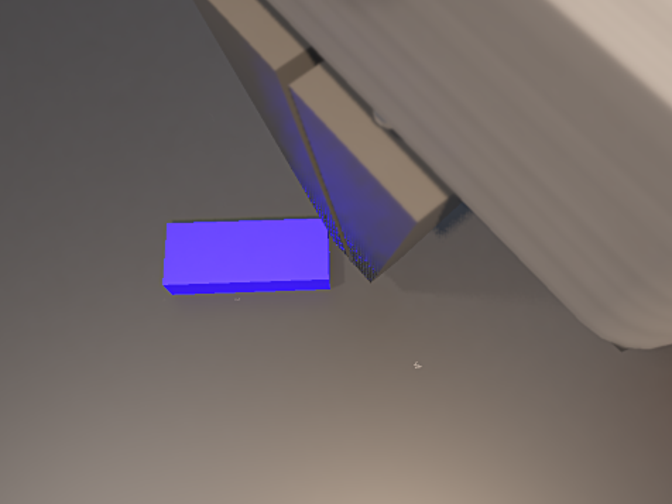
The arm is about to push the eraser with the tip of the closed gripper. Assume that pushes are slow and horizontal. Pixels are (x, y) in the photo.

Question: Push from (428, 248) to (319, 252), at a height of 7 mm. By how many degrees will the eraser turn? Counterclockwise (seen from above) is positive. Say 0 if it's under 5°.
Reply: 0
